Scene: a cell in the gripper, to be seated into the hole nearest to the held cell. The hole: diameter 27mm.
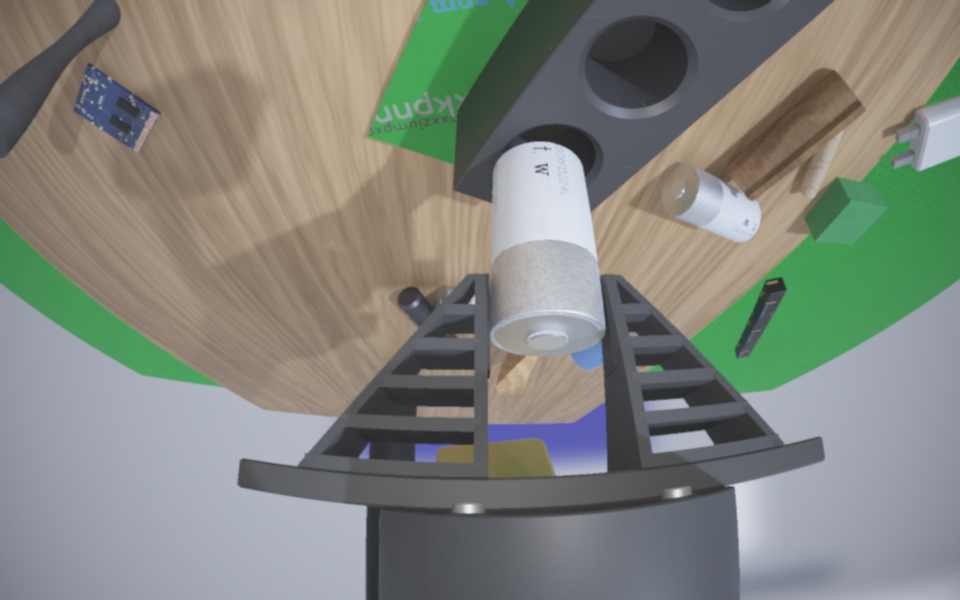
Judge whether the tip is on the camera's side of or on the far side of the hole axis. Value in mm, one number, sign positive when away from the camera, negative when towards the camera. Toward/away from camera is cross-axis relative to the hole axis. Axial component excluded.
0
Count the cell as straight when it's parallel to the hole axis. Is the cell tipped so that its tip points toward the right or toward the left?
Its tip points toward the right.
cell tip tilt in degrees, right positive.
2
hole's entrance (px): (551, 164)
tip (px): (538, 175)
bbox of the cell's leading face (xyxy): [493, 141, 582, 204]
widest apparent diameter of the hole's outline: 91 px
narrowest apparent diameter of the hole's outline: 65 px
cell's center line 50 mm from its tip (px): (547, 337)
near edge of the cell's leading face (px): (532, 141)
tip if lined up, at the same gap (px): (552, 172)
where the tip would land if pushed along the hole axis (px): (537, 167)
